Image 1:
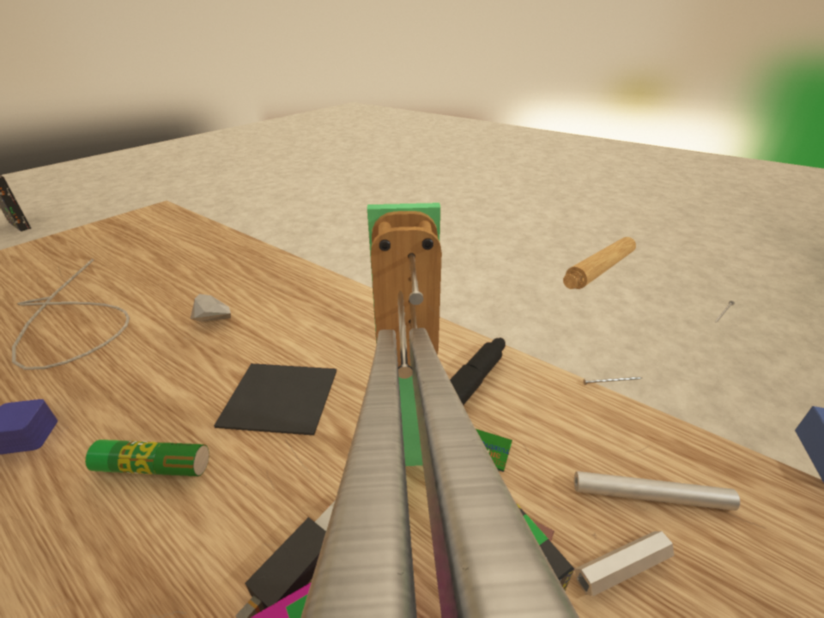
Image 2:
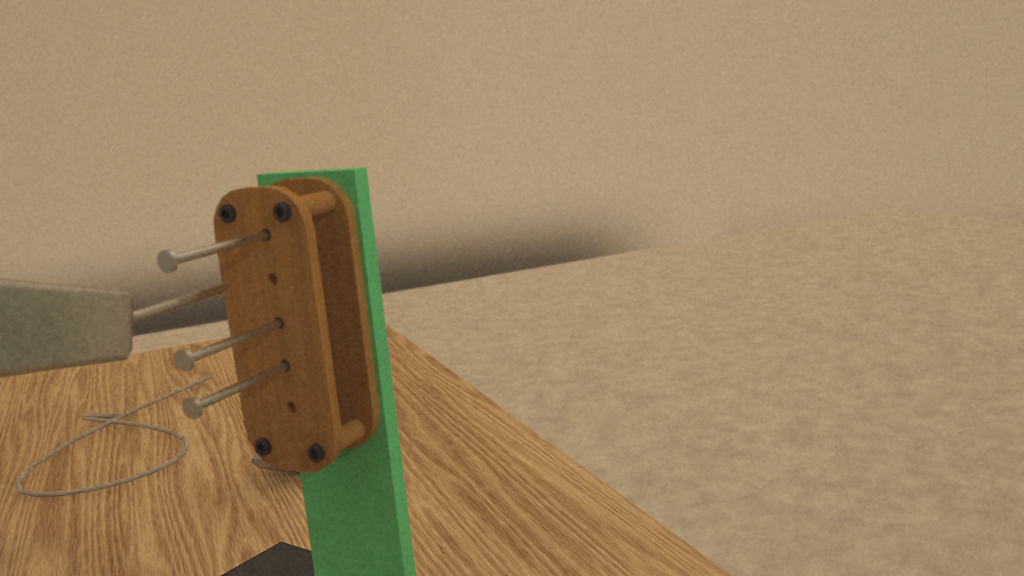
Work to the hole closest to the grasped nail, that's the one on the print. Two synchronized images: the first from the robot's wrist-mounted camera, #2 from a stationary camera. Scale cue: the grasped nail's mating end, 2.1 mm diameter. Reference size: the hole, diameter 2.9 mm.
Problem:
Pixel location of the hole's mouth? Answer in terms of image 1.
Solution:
(411, 279)
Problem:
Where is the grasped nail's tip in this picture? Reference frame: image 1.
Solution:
(400, 290)
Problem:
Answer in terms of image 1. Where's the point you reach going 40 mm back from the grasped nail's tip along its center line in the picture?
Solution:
(404, 361)
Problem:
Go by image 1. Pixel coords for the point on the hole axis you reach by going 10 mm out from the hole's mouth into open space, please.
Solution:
(413, 293)
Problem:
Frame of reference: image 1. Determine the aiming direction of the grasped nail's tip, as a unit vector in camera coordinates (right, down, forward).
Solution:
[-0.05, -0.57, 0.82]
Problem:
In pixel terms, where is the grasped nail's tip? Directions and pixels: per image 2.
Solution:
(229, 285)
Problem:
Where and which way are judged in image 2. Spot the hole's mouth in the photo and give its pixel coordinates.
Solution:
(272, 279)
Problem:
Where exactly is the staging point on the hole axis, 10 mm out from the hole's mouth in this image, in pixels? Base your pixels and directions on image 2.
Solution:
(241, 289)
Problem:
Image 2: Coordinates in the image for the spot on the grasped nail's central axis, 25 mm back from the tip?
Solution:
(141, 314)
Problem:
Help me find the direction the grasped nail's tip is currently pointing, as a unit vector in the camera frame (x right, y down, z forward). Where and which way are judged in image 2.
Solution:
[0.45, -0.23, 0.86]
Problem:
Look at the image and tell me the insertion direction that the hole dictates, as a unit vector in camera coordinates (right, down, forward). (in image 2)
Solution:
[0.45, -0.23, 0.86]
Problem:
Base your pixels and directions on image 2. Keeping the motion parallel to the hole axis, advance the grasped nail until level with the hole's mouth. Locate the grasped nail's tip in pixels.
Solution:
(256, 277)
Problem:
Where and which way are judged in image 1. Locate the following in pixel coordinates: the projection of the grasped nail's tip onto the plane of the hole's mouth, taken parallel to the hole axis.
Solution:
(399, 279)
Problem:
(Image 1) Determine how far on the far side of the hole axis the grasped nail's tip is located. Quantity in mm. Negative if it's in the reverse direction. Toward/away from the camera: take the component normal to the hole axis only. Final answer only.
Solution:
-0.6
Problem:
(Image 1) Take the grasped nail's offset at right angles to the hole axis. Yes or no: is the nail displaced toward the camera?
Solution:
Yes
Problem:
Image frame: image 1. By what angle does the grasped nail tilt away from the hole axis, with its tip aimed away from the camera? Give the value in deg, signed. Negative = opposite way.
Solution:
0.0
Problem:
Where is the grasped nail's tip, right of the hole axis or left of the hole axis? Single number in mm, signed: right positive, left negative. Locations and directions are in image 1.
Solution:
-4.7
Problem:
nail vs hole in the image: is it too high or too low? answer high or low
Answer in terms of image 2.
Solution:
high
